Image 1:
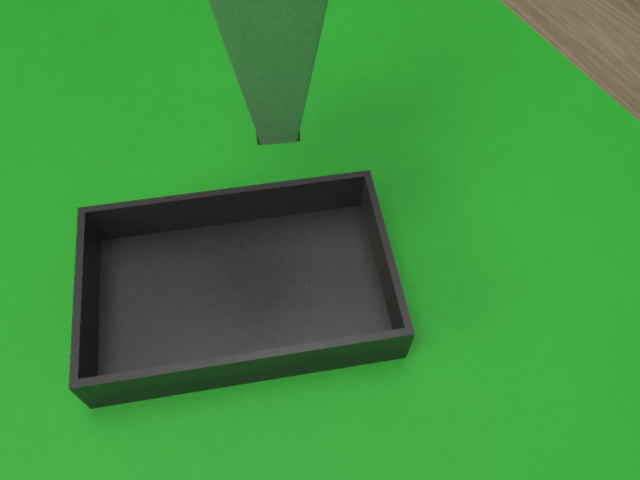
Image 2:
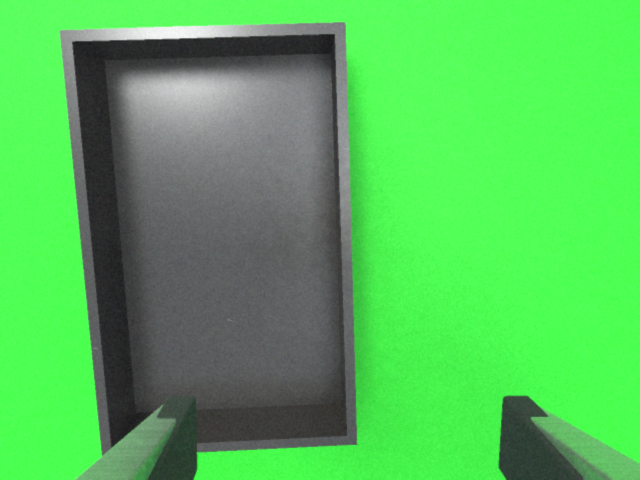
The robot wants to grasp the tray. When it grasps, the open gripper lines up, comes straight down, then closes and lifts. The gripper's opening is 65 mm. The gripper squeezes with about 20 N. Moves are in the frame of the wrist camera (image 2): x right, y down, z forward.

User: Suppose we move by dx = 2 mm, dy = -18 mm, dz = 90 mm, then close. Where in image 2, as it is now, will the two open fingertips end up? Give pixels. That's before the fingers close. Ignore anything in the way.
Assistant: [258, 297] and [421, 298]

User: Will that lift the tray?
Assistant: Yes.

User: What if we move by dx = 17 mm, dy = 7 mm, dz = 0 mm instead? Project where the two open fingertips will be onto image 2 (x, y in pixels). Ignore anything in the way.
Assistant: [276, 467] and [577, 465]

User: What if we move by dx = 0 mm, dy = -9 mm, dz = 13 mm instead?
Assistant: [210, 375] and [479, 375]
